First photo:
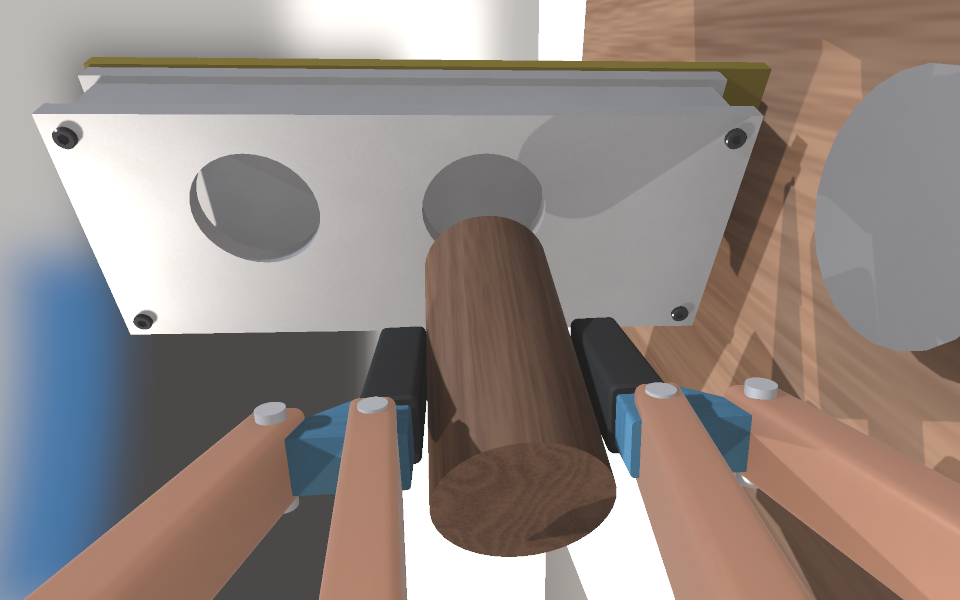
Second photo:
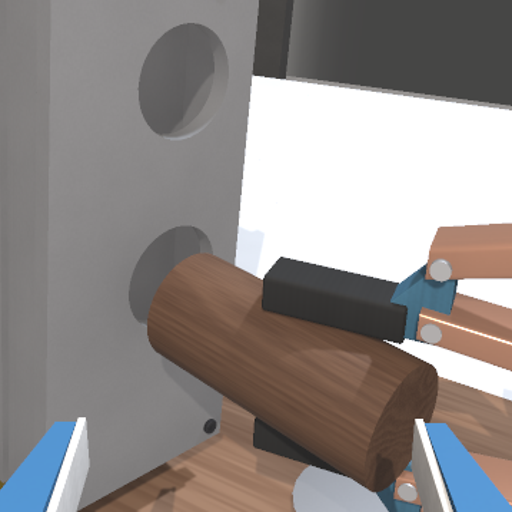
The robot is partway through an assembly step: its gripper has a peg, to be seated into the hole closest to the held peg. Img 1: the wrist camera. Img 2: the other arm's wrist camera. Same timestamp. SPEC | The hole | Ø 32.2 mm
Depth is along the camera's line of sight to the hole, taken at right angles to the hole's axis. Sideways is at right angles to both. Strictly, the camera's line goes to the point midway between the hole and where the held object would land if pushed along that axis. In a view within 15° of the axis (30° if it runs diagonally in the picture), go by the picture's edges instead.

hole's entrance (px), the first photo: [483, 210]
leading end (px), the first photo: [485, 269]
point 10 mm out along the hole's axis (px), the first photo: [486, 231]
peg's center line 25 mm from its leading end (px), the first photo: [495, 333]
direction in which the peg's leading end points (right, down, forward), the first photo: [-0.07, -0.60, 0.80]
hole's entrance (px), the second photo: [173, 277]
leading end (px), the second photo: [188, 304]
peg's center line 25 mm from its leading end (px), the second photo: [257, 344]
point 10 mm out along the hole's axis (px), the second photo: [195, 290]
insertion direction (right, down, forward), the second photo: [-0.71, -0.27, 0.65]
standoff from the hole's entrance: 16 mm
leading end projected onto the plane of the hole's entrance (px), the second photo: [153, 283]
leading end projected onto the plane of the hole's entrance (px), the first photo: [481, 234]

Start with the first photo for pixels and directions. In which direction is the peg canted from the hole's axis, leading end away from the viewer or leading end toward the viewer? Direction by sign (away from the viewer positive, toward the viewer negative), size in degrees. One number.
+3

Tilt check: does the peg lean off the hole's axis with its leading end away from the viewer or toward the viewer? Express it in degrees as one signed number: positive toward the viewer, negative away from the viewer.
-3

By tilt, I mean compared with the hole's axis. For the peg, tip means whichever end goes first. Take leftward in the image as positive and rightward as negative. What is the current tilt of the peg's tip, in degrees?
2°

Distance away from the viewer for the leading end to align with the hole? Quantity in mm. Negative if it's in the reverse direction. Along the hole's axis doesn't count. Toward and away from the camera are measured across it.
-7

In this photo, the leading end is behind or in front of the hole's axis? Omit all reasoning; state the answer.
behind
